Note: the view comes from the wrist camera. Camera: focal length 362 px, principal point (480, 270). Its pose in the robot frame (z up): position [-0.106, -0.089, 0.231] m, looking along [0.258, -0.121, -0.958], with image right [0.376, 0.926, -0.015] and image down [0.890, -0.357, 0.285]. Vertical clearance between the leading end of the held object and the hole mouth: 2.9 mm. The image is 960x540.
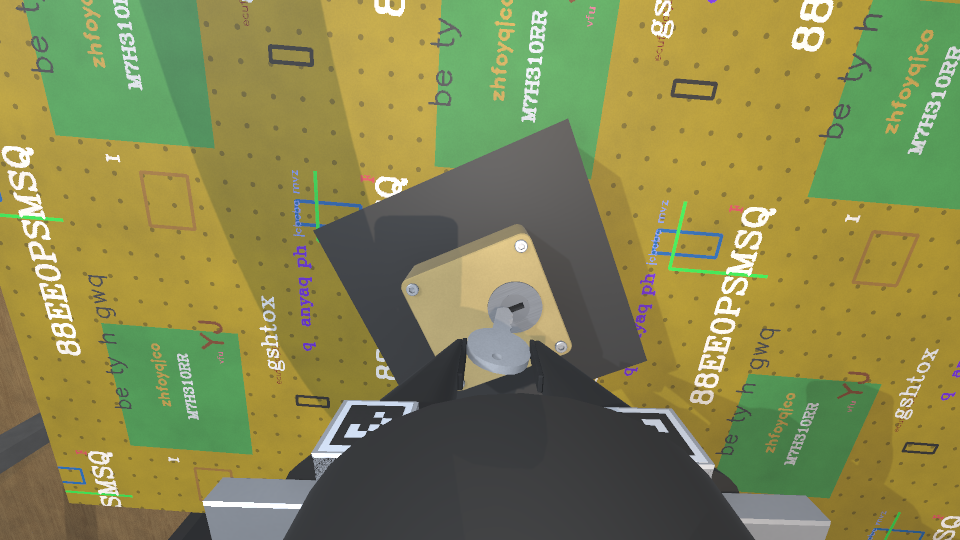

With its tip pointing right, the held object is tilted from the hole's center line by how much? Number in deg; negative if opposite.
8
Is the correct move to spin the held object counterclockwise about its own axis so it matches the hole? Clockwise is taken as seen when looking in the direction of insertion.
yes
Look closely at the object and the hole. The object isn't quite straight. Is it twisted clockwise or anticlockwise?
clockwise
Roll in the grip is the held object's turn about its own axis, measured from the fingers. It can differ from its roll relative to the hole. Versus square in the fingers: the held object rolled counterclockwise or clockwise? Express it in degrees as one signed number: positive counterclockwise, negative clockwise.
-11
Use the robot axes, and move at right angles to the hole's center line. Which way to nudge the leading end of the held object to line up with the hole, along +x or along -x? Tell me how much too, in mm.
2 mm +x
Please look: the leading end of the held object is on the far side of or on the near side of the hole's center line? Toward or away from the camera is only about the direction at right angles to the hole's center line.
near side
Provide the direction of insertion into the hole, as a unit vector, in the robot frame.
[0.00, 0.00, -1.00]
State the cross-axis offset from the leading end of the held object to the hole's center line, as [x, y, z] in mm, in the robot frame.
[1.9, 4.2, 0.0]
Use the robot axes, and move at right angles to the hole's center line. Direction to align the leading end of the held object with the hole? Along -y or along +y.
+y
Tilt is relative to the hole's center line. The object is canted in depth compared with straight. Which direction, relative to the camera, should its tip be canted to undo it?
Away from the camera
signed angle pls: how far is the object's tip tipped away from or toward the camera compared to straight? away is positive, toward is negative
-2°
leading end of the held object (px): (505, 310)
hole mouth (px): (515, 308)
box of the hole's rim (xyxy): [505, 301, 524, 314]
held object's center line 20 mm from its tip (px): (501, 330)
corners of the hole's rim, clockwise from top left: (505, 308), (522, 301), (524, 307), (507, 314)
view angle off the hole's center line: 23 degrees
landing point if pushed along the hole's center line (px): (505, 307)
